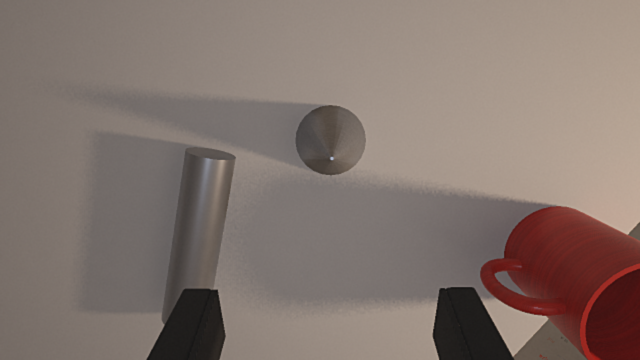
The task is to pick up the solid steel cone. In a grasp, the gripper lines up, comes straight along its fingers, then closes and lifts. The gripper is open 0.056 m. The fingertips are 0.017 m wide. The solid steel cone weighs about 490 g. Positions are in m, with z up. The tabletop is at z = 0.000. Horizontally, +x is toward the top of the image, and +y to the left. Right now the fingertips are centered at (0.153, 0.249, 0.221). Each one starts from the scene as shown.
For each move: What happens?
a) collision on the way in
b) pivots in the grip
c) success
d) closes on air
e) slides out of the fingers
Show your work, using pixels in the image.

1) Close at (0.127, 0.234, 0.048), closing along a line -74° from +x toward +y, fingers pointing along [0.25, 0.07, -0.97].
Open fingertips: (309, 223) and (388, 201)
Their height above the table: 0.048 m
Way in: clear.
Between the pads: nothing. They close 0.030 m to the side of it.
Answer: d

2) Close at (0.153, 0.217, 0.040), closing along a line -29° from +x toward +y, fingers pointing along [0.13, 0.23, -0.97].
Open fingertips: (351, 206) and (394, 137)
Their height above the table: 0.040 m
Way in: clear.
Between the pads: nothing. They close 0.013 m to the side of it.
Answer: d
